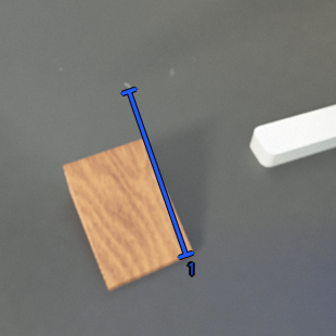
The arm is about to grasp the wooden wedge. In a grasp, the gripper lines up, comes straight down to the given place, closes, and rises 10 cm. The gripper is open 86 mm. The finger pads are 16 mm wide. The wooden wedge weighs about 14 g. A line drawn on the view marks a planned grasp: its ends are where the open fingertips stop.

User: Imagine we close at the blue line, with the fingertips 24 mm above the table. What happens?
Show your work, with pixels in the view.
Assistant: Open fingertips: (129, 91) and (185, 255)
Way in: clear.
Between the pads: nothing. They close 4 mm short of it.
Answer: The fingers miss it, and close on air.
